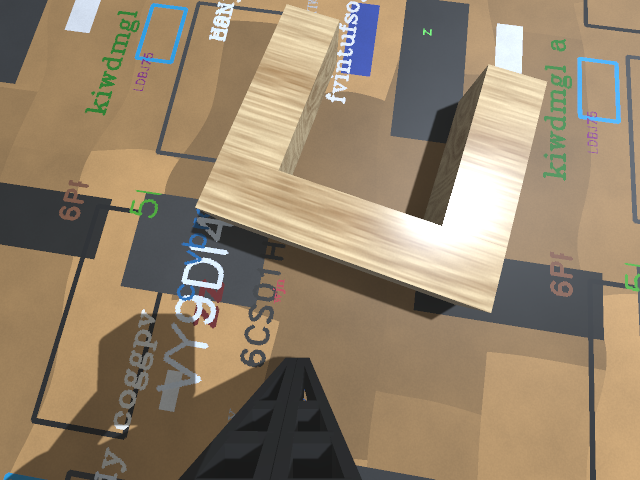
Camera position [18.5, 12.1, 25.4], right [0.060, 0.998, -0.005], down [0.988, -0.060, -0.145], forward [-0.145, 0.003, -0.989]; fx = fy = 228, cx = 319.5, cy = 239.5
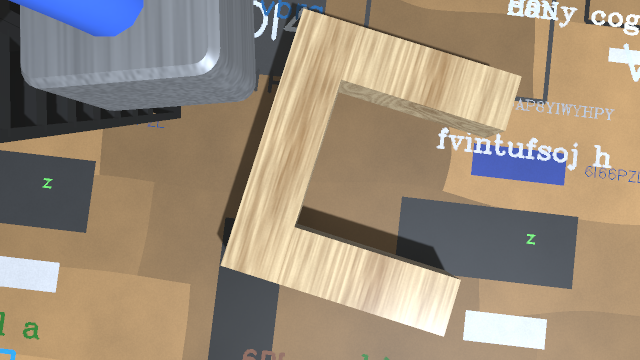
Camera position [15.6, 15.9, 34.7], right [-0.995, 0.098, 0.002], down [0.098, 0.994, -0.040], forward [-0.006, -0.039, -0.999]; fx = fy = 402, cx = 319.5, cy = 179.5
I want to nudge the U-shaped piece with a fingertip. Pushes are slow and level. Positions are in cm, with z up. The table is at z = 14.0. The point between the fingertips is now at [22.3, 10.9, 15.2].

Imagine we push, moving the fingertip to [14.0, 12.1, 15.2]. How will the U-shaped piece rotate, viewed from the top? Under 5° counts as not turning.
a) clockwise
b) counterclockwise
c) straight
a

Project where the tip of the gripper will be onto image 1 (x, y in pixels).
[314, 178]

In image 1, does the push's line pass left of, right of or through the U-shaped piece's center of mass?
Left of it

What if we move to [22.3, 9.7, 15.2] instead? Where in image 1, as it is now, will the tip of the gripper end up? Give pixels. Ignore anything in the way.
[269, 368]

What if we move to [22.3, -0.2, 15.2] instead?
[31, 383]
